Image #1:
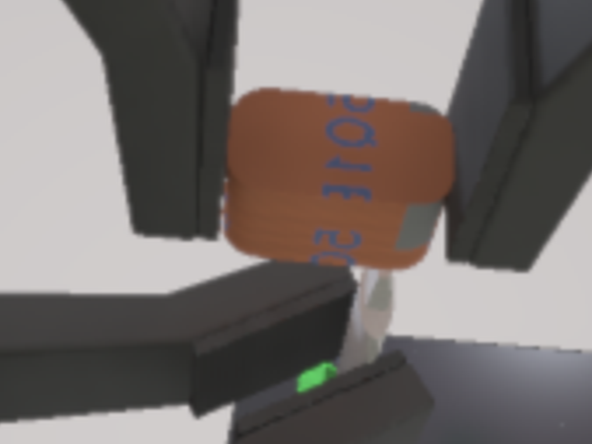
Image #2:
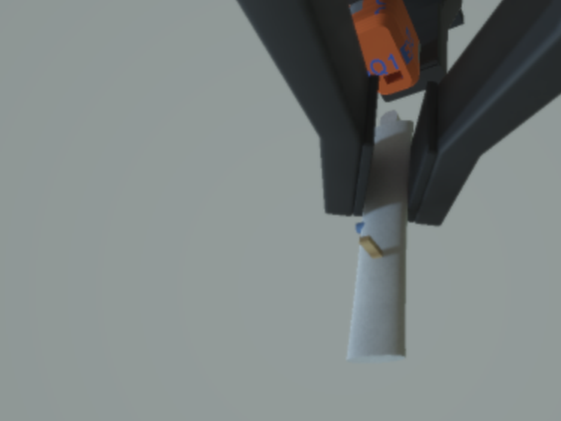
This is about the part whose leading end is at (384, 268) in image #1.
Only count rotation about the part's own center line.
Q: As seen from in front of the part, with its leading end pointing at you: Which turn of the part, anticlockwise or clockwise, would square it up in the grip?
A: Anticlockwise
